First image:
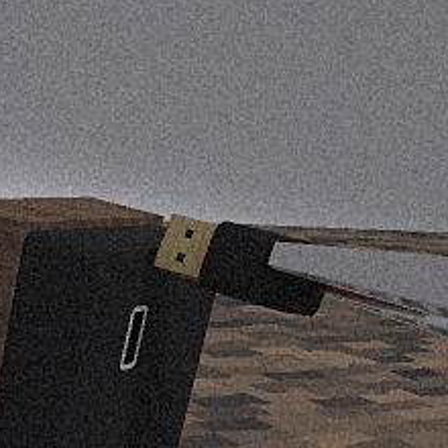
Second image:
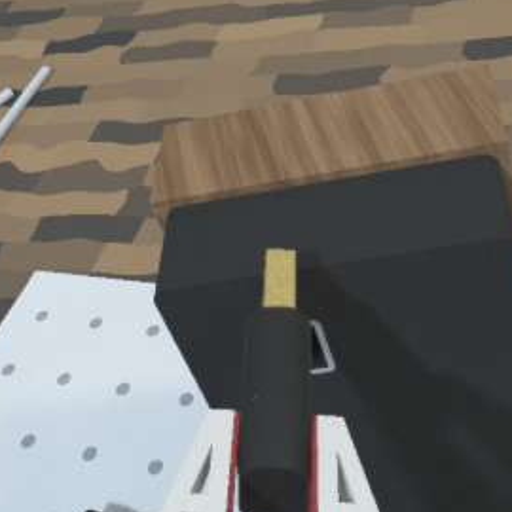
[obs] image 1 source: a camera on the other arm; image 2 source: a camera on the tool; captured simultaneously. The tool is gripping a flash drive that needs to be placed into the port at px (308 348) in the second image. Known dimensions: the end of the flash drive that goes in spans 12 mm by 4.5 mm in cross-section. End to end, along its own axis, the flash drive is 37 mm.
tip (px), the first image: (165, 242)
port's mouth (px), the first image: (133, 337)
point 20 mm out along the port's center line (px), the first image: (211, 362)
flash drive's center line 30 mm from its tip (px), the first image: (290, 276)
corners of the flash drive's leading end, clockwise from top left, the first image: (171, 212), (179, 218), (160, 271), (152, 266)
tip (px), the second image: (279, 274)
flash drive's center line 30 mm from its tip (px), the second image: (273, 446)
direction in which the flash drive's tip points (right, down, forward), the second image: [0.02, -0.65, 0.76]
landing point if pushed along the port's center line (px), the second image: (279, 263)
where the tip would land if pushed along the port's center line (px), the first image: (156, 239)

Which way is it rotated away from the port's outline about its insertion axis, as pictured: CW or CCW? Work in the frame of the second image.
CW

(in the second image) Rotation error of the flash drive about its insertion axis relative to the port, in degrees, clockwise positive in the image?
+18

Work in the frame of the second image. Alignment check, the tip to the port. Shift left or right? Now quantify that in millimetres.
right, 5 mm

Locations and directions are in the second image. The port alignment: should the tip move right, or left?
right

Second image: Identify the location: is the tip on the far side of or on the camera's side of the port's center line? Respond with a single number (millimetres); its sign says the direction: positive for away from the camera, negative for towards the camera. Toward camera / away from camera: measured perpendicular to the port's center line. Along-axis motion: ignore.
-22

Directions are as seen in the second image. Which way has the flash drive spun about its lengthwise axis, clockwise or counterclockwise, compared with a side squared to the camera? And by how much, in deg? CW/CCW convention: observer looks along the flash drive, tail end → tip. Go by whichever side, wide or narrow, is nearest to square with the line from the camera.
clockwise, 2 degrees
